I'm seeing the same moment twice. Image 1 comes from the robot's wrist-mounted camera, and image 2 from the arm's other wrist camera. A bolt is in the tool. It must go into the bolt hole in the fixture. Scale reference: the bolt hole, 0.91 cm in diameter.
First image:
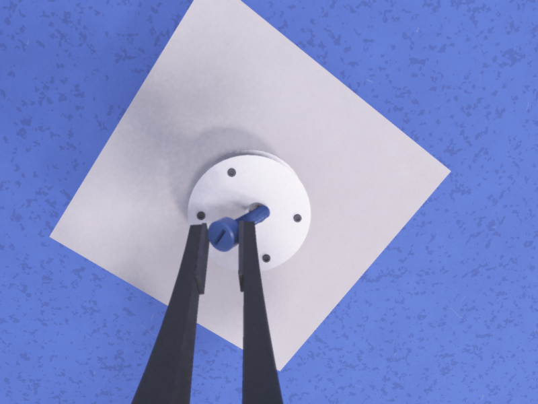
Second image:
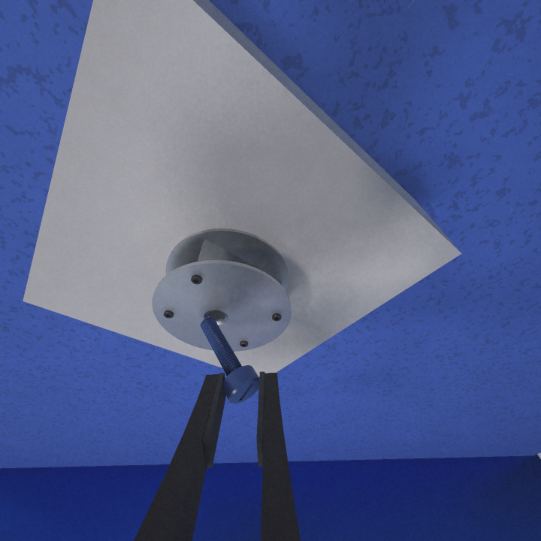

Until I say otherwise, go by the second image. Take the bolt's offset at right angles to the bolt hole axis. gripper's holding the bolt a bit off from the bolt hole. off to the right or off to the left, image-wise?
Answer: to the left
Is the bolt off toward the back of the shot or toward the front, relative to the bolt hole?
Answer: Toward the back
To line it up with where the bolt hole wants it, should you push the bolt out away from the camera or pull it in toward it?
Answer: Pull in
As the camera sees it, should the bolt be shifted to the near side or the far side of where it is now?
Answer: the near side
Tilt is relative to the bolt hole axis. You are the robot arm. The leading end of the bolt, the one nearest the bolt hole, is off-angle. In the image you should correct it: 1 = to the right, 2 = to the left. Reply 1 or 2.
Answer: 1
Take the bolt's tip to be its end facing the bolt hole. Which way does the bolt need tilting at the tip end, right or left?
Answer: Right
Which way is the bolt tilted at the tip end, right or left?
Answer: Left
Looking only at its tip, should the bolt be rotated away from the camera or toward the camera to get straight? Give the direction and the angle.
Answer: Toward the camera, 9.2°
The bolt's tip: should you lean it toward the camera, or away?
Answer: toward
